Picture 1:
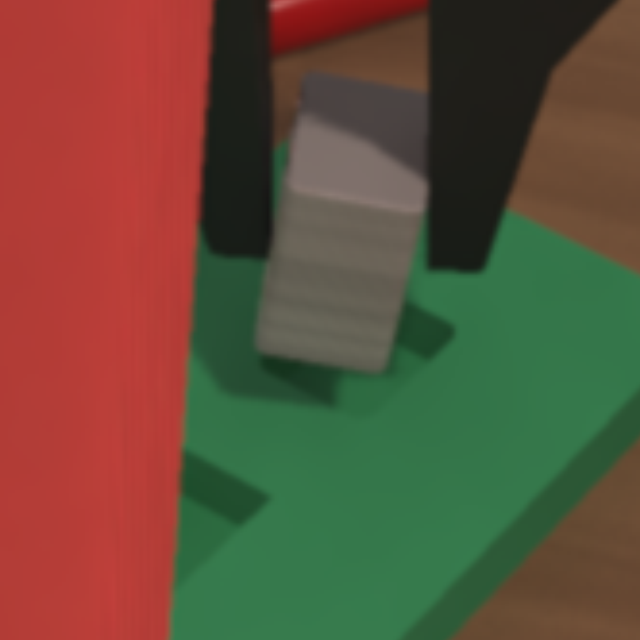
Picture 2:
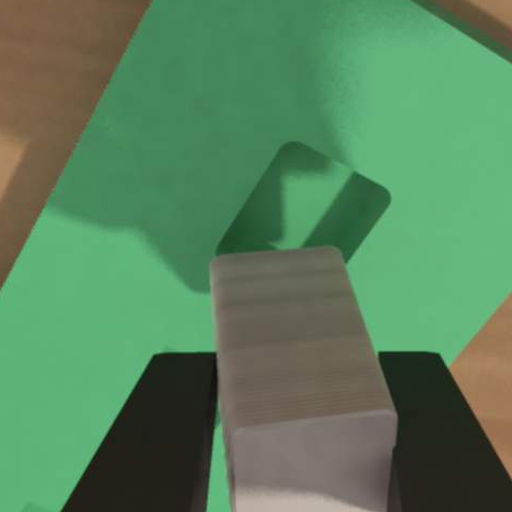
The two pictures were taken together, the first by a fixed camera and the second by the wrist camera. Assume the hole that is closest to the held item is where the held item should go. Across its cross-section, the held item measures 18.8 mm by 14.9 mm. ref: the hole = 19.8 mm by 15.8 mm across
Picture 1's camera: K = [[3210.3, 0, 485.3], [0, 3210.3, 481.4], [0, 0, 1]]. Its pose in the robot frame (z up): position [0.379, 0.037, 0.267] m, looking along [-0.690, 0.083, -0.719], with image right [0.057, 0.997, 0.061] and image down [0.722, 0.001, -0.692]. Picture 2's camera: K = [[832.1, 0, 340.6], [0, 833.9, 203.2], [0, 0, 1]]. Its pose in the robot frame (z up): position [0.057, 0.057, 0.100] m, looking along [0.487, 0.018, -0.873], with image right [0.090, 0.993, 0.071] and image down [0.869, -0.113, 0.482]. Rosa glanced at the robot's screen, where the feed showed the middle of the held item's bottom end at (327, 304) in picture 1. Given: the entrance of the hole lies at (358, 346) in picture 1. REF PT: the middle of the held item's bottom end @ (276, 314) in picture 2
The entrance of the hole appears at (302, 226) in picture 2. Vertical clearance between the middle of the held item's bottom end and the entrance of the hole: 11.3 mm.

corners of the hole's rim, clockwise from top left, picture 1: (252, 364), (352, 272), (462, 329), (364, 424)
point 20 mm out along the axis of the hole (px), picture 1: (364, 217)
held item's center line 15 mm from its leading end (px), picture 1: (348, 210)
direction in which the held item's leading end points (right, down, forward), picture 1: [-0.19, 0.64, 0.75]
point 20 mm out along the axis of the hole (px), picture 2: (308, 322)
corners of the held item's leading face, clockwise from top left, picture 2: (208, 253), (341, 242), (336, 367), (215, 380)
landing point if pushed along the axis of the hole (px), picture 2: (276, 262)
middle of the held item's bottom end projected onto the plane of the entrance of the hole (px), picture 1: (325, 375)
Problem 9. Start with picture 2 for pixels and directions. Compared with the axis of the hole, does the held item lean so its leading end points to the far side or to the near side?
near side
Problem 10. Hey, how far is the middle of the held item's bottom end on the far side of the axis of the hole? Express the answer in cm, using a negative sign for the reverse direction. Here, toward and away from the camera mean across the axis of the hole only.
0.52
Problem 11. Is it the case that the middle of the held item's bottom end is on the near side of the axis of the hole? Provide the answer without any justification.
no
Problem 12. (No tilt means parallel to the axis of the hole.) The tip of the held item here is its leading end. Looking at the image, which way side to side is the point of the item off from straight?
Left
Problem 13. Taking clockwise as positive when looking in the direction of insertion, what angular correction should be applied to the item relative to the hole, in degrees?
30.5°
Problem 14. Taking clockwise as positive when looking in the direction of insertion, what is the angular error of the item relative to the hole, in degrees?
-30.5°
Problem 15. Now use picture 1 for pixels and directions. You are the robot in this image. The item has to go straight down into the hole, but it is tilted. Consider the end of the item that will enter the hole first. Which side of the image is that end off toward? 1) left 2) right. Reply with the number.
1
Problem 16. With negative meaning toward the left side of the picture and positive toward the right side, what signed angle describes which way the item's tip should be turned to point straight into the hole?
+7.2°
